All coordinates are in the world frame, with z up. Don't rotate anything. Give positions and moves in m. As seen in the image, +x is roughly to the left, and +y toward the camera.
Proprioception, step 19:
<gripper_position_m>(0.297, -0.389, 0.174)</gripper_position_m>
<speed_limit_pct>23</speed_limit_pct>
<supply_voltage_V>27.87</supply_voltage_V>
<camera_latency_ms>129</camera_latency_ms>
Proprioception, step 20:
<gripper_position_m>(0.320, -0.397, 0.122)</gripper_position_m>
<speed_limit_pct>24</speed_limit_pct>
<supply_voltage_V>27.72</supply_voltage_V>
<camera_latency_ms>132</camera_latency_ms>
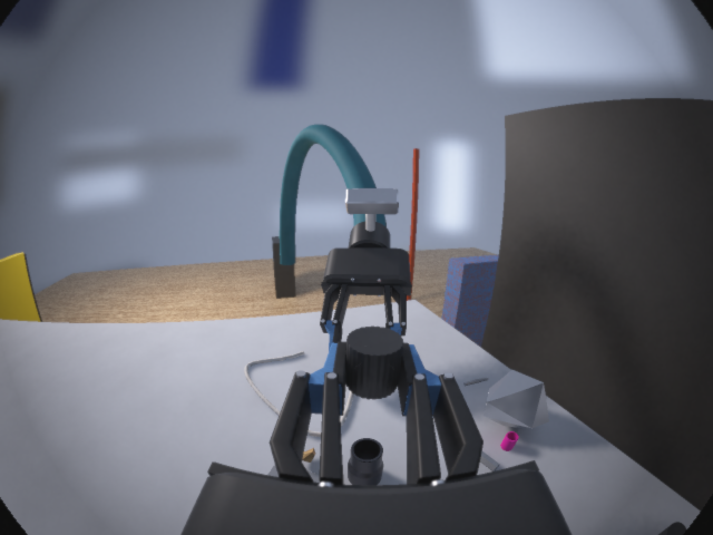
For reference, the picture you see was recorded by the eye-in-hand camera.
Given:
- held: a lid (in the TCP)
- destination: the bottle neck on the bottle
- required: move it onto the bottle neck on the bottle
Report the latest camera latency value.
132 ms
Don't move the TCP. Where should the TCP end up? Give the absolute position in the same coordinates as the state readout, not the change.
(0.320, -0.397, 0.122)
